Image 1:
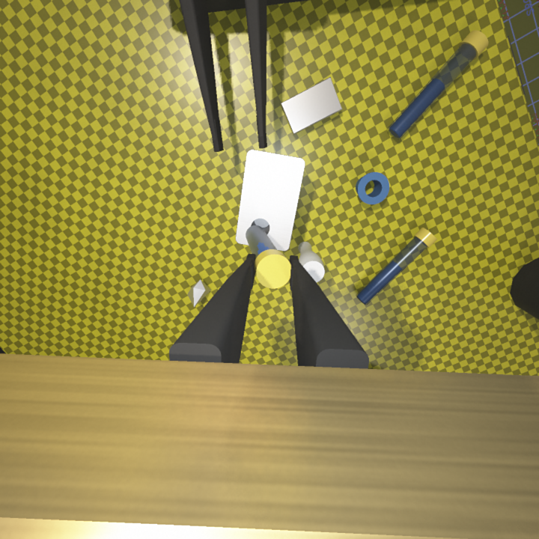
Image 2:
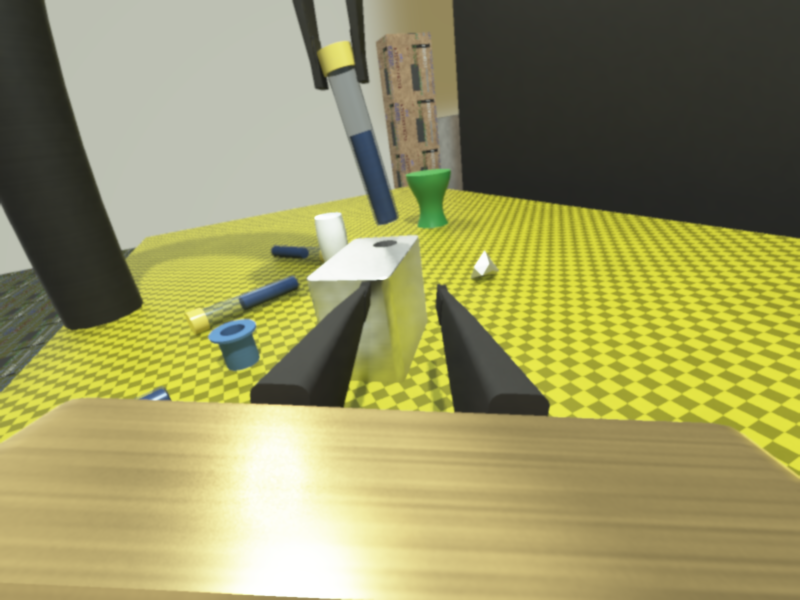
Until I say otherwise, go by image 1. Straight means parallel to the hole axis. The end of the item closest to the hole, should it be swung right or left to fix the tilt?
It should be swung right.

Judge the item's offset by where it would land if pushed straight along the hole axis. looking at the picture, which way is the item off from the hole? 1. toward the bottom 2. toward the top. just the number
1

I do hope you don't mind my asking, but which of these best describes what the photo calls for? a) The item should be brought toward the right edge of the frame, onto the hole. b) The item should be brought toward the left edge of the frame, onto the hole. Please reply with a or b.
a

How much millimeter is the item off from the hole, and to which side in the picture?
3.6 mm to the left

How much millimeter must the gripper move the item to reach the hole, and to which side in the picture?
3.6 mm to the right
